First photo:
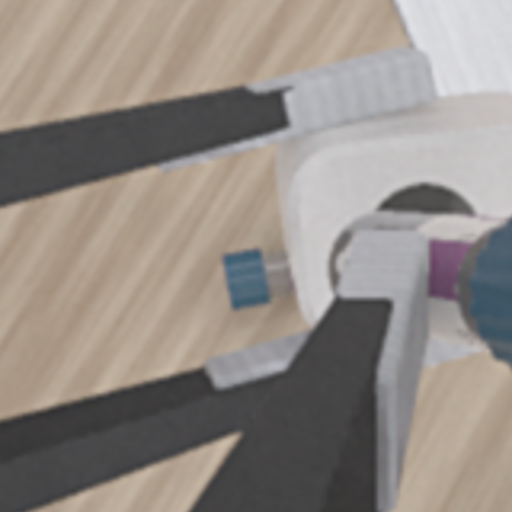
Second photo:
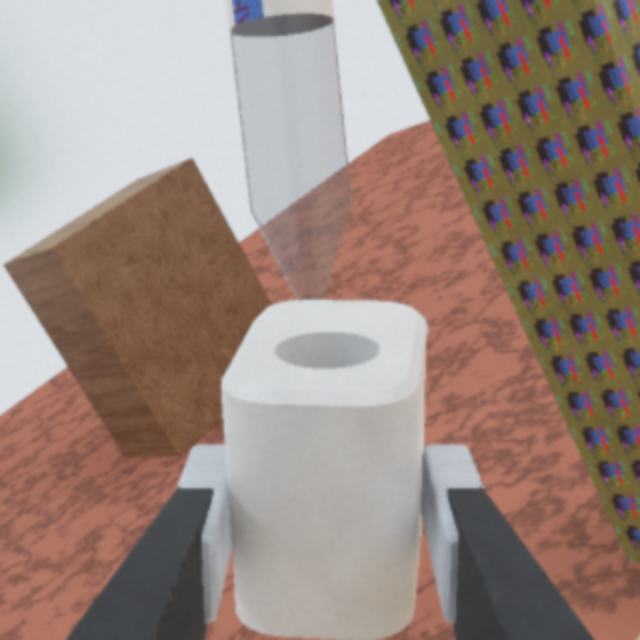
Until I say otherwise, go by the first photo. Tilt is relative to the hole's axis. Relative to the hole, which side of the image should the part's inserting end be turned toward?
Right
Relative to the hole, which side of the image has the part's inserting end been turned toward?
Left
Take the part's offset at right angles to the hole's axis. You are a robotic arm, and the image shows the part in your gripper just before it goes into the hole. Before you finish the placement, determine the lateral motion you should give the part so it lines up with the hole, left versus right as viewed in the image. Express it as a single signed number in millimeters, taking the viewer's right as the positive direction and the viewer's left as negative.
+9 mm
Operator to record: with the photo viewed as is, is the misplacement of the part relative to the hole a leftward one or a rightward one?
Leftward
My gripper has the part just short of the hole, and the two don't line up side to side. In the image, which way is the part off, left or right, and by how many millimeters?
Left, 9 mm
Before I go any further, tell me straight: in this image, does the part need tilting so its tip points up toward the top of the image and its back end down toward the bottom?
Yes
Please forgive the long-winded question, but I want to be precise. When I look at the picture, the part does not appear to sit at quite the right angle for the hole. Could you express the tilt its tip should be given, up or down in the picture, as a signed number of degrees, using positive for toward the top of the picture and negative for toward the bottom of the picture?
+8°
